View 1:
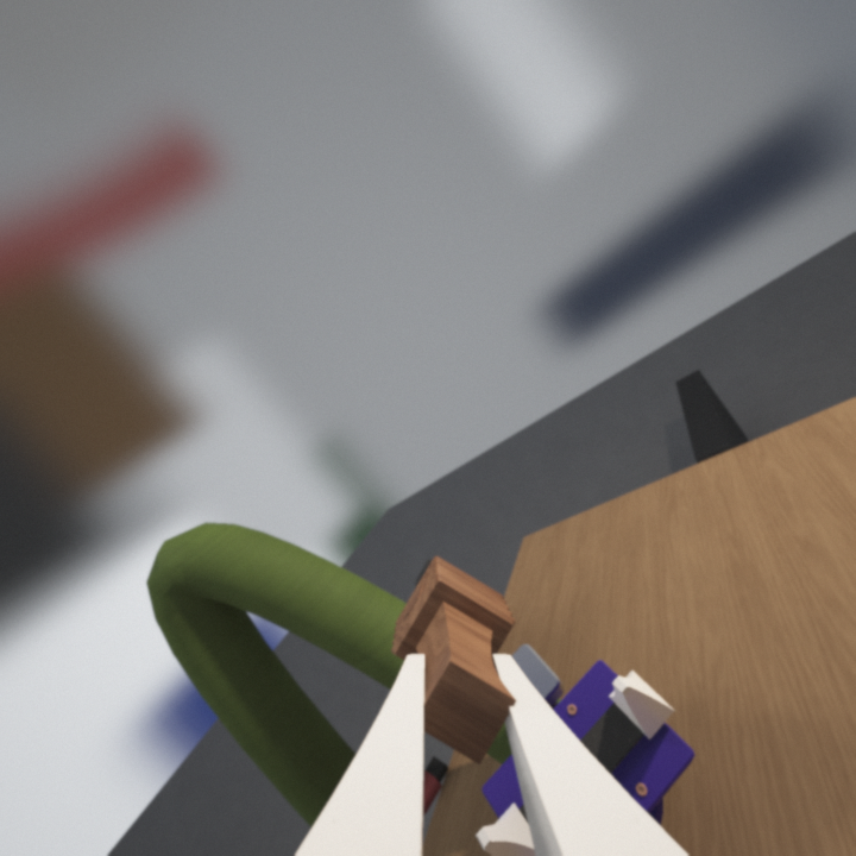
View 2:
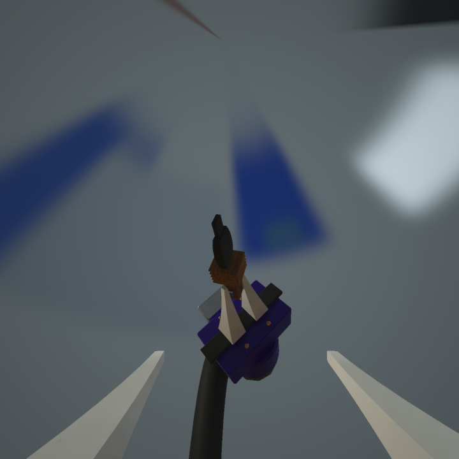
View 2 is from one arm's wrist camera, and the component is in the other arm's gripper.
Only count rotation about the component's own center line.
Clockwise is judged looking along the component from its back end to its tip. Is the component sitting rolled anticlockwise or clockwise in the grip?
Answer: Clockwise
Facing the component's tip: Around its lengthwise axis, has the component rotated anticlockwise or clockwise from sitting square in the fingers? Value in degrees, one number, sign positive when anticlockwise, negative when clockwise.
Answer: 31
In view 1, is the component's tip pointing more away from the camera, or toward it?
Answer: Away
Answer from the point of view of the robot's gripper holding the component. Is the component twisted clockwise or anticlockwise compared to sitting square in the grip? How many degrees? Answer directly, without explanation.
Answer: 31° clockwise
